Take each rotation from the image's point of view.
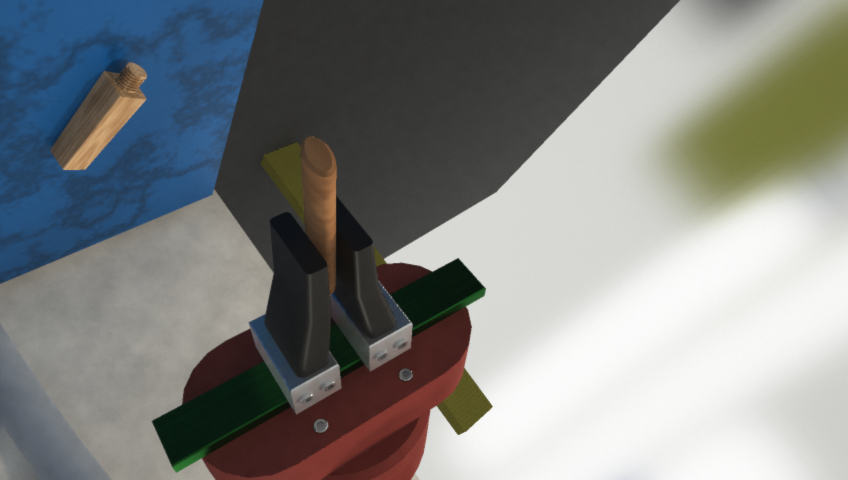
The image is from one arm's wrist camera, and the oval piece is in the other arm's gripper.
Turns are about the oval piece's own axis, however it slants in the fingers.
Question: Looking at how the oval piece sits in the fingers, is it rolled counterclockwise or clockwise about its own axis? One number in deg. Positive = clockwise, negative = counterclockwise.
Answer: 8
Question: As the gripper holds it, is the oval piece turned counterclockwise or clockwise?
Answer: Clockwise
